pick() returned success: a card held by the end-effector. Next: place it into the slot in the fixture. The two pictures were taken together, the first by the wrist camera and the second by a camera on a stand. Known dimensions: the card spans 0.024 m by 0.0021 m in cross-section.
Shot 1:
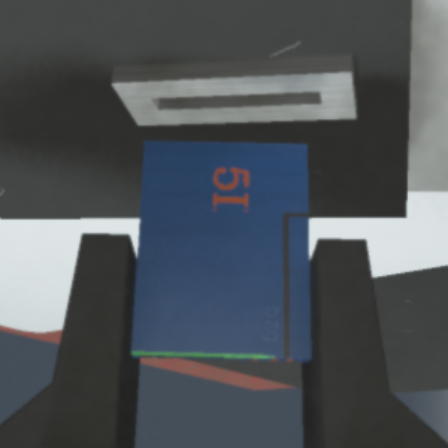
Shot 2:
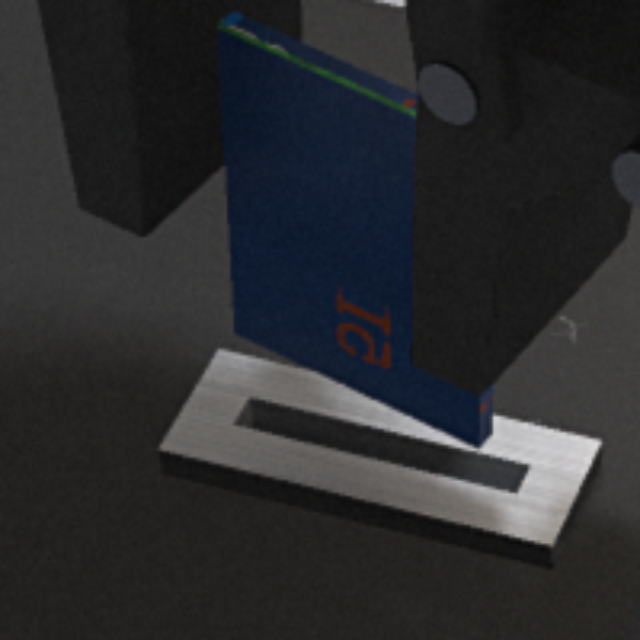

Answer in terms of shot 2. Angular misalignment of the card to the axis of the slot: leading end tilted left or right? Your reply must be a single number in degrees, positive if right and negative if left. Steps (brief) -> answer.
Leading end at (362, 385)
30 mm back along its center line: (359, 98)
If it were straight, that would be at (337, 92)
The difference has a component of 21.4 px right
At about 13.38 px/mm, that's 21.4 / 13.38 = 1.6 mm
Its back end leans asin(1.6 / 30) = 3° that way, so its leading end points left
Final answer: -3

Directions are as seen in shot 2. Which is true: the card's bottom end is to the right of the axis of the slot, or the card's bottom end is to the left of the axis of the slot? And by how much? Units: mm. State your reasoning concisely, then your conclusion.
Leading end at (362, 385), slot at (381, 445)
Gap along the axis ≈ 7.0 mm
Pushed straight in, it lands at (367, 446)
Its miss has a component of 14.4 px left
Scale that way ≈ 11.84 px/mm
Offset = 14.4 / 11.84 = 1.2 mm
Final answer: 1.2 mm left

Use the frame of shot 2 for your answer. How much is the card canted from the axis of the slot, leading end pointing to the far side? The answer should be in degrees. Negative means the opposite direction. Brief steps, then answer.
If it were straight, the card would be seen about 47° from end-on
It's seen about 46° from end-on
Its back end leans 47 - 46 = 1° to the near side, so its leading end points to the far side
Final answer: +1

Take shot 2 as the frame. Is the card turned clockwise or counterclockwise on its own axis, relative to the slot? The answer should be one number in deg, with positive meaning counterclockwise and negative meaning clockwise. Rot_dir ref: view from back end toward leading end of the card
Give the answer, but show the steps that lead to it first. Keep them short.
Across its leading end, its midline runs from (241, 328) to (485, 444)
Matched to the slot, that would run from (226, 346) to (498, 424)
So it's rolled about 12° clockwise
Final answer: -12
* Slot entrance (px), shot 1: (235, 101)
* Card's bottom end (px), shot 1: (225, 144)
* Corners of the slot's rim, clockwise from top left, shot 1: (151, 98), (319, 91), (322, 104), (158, 110)
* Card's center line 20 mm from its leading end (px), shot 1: (222, 273)
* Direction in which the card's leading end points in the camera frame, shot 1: [0.03, -0.94, 0.35]
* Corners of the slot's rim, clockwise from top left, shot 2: (249, 396), (531, 465), (517, 494), (233, 424)
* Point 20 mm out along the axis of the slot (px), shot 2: (367, 264)
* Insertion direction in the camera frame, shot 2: [-0.07, 0.61, 0.79]
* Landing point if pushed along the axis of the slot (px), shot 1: (229, 103)

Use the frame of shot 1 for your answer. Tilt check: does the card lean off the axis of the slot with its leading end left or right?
Left
